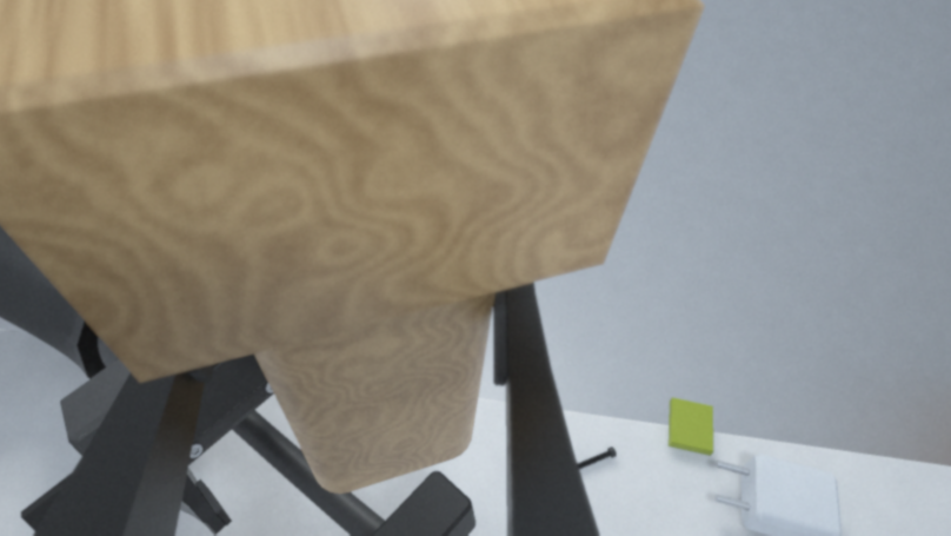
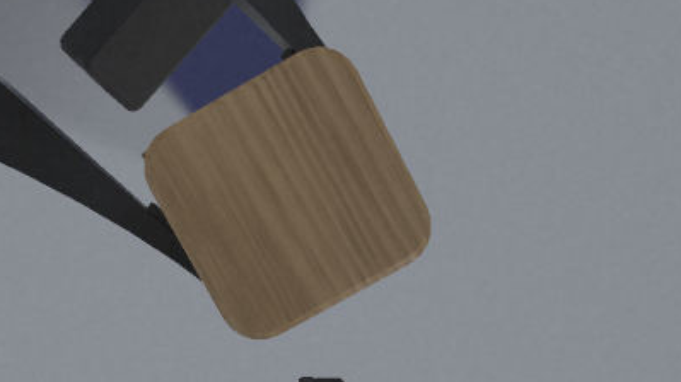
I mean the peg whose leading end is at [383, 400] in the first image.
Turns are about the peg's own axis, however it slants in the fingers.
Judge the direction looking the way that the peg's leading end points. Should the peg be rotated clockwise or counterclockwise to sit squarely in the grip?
clockwise

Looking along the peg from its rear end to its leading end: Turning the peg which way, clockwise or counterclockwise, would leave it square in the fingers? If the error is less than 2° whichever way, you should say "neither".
clockwise

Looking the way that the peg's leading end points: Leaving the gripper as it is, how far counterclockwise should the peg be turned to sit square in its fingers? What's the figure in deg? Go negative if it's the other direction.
-18.8
